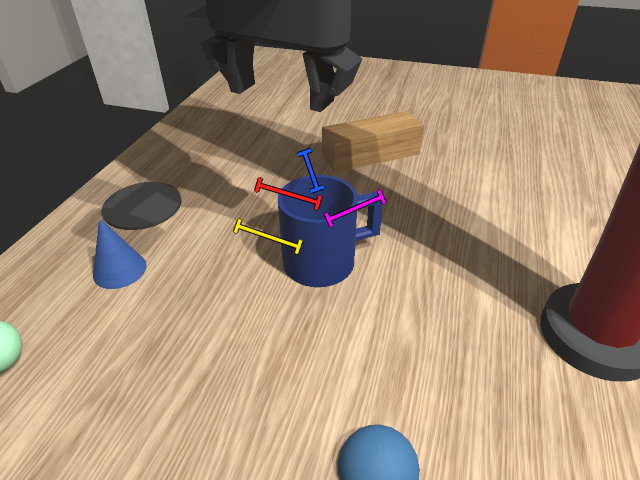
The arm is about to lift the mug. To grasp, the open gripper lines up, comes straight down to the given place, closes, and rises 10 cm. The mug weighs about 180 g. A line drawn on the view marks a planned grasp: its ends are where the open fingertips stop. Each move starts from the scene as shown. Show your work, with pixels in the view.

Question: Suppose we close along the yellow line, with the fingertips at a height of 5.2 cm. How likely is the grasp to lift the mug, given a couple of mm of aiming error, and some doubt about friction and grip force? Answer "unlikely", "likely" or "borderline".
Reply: Open fingertips: (237, 225) and (298, 246)
Way in: a finger hits the mug at (311, 220).
Answer: unlikely

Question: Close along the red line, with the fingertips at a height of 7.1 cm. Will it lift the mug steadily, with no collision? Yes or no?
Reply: Open fingertips: (258, 184) and (318, 202)
Way in: clear.
The fingers overlap it by 0.8 cm from their tips.
Width at the pads: 0.6 cm
Once gripped, the pads press on it about 10° from head-on.
Weight: about 180 g
Center of mass: (324, 234), 3.8 cm horizontally from the middle of where it's gripped
The pads can hold that.
Answer: Yes

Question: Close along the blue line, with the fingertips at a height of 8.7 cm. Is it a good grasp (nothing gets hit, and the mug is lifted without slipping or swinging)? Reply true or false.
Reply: Open fingertips: (304, 152) and (317, 189)
Way in: clear.
Between the pads: nothing. They close 0.8 cm short of it.
Answer: false
